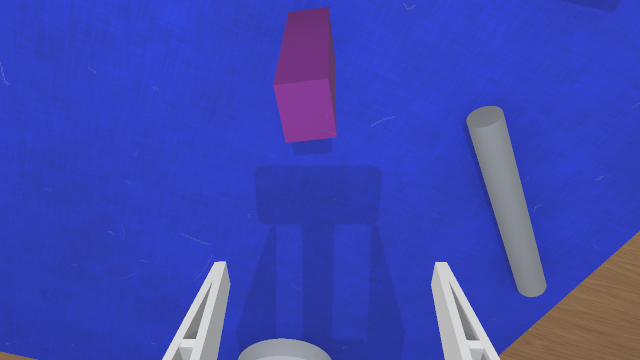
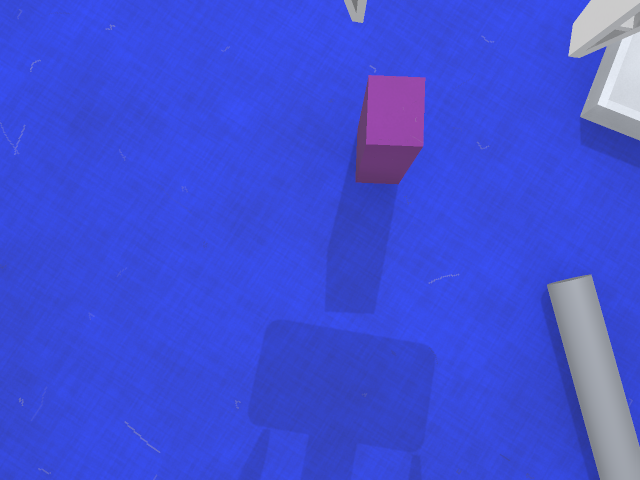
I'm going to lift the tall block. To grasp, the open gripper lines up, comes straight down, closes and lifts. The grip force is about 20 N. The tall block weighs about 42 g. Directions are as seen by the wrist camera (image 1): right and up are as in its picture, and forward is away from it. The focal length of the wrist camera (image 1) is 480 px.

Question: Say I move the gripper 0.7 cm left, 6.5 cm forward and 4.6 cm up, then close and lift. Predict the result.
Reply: The fingers miss it, and close on air.
